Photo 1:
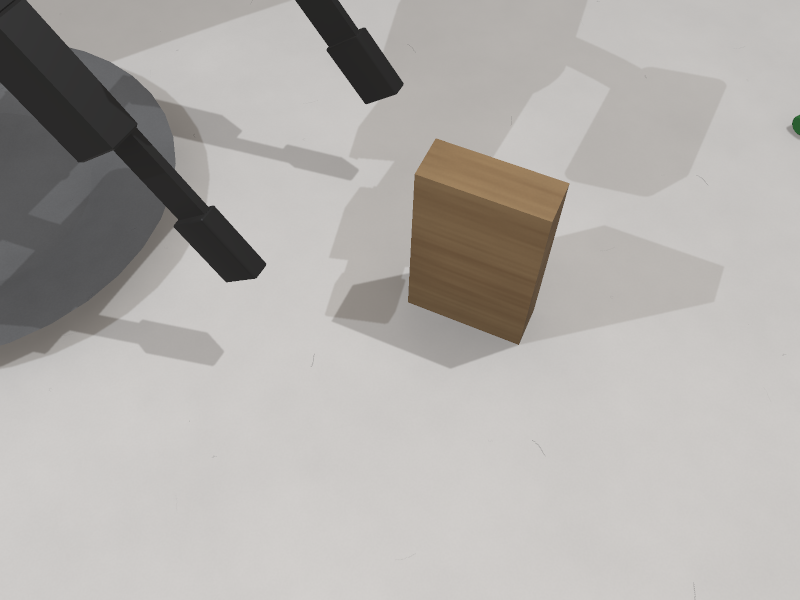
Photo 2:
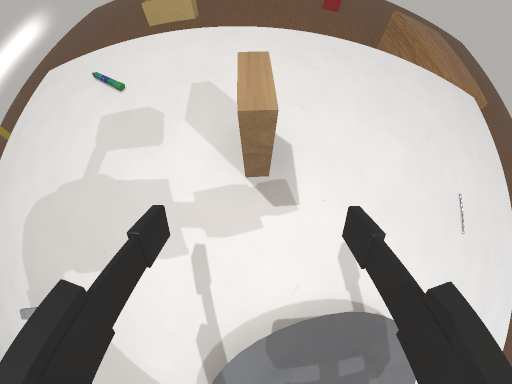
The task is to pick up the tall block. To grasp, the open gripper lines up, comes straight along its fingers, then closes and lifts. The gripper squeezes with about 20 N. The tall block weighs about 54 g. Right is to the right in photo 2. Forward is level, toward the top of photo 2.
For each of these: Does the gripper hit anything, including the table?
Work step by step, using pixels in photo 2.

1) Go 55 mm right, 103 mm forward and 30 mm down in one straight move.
Path of the gripper's tip: [256, 223] to [315, 115]
Height above the table: 48 mm to 18 mm
After 92 mm, a finger hits the tall block at [242, 118].
Answer: Yes.
